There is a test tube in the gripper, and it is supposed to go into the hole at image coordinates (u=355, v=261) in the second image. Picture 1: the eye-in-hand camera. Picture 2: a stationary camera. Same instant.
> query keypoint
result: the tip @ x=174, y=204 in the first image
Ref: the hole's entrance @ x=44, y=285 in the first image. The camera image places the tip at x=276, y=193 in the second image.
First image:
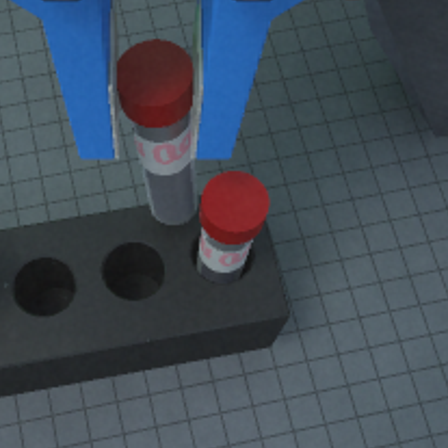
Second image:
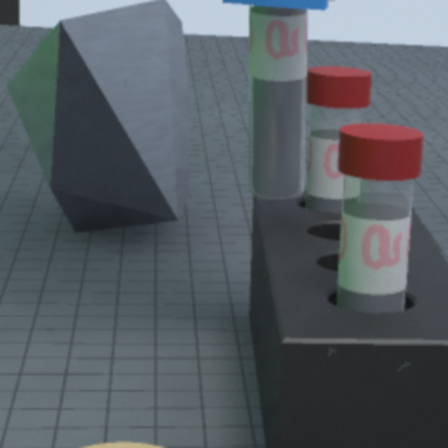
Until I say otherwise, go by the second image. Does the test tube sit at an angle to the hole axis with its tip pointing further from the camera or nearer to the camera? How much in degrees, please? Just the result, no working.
6° further

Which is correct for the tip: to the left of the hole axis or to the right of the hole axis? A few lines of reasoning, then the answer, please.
Tip at x=276, y=193, hole at x=355, y=261
Gap along the axis ≈ 5.0 mm
Pushed straight in, it lands at x=275, y=213
Its miss has a component of 82.6 px to the left
Scale that way ≈ 4.24 px/mm
Offset = 82.6 / 4.24 = 19.5 mm
So: Left

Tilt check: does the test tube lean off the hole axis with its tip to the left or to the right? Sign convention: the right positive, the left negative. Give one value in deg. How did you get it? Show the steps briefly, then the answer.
Tip at x=276, y=193
30 mm back along its center line: x=277, y=74
If it were straight, that would be at x=280, y=72
The difference has a component of 2.6 px to the left
At about 4.18 px/mm, that's 2.6 / 4.18 = 0.6 mm
Its tail end leans asin(0.6 / 30) = 1° that way, so its tip points to the right
So: 1

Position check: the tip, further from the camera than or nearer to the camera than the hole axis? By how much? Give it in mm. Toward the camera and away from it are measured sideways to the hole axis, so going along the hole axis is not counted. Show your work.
The second image: tip at x=276, y=193, hole at x=355, y=261
The first image: tip at x=174, y=204, hole at x=44, y=285
Let g be the gap along the axis, d the offset away from the second image's camera, and s the offset to the right in the second image
s ≈ -19.5 mm
In the second image it looks 15.6 mm out along the axis: 0.96 g + 0.28 d + 0.01 s = 15.6
In the first image it looks 43.1 mm across the axis (right is positive): 0.94 d - 0.33 s = 43.1
Solving: g = 5.1 mm, d = 39.0 mm
So: 39.0 mm further
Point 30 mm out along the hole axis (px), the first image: x=26, y=244
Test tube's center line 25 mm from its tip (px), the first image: x=167, y=161
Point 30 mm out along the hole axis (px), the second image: x=363, y=127
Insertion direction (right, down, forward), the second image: [-0.07, 0.95, 0.32]
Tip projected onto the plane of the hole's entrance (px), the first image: x=173, y=212
